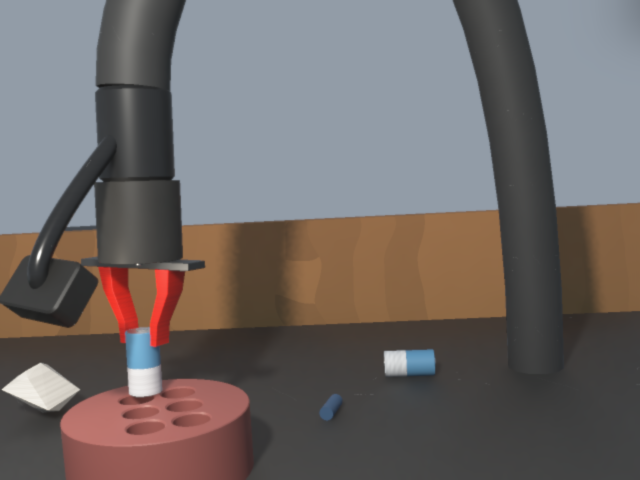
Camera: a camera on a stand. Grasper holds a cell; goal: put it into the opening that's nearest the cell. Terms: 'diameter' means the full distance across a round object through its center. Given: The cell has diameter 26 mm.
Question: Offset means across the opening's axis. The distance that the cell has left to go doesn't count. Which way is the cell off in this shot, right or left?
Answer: It's off to the right.

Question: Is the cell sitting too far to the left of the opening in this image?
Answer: No

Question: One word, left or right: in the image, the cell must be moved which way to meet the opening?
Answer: left

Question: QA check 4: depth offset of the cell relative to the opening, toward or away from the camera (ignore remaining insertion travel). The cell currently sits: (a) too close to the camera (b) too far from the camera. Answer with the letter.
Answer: b

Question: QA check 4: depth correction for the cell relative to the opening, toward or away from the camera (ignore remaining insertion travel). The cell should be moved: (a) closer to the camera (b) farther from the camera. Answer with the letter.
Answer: a
